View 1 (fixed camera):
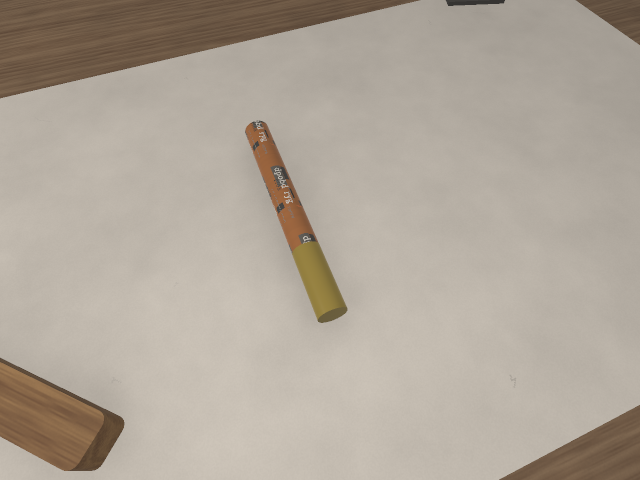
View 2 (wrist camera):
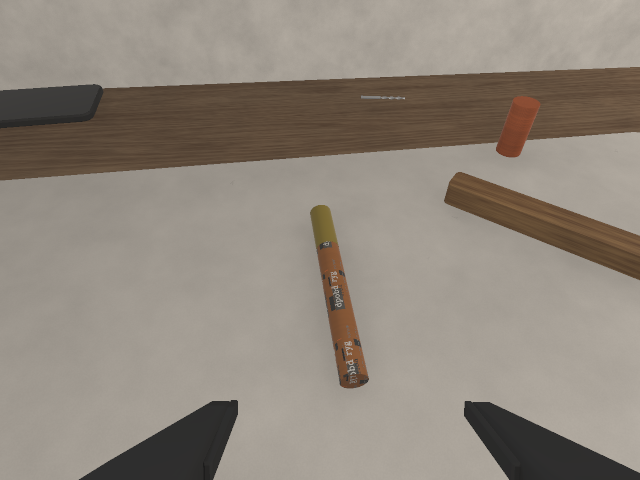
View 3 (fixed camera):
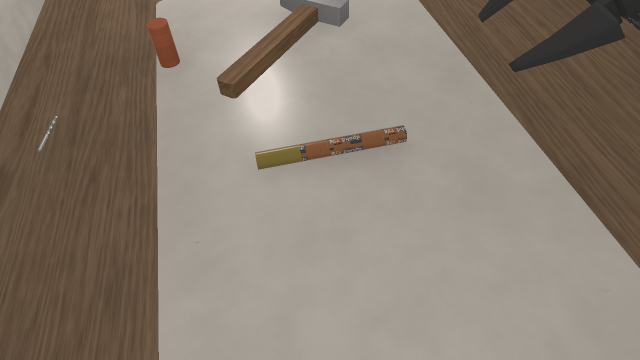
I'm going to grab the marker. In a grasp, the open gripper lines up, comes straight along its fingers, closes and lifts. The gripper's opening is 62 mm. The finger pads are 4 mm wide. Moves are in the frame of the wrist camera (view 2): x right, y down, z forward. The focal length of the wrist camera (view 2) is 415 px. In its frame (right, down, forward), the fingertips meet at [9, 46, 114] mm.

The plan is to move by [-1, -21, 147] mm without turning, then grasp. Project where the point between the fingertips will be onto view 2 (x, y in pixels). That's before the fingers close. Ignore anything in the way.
[332, 280]

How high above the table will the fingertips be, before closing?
18 mm

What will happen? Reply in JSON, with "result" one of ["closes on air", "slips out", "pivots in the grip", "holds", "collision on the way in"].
{"result": "closes on air"}

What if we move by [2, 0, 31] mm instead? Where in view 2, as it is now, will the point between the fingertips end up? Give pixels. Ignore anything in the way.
[350, 371]

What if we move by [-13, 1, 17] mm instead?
[307, 388]
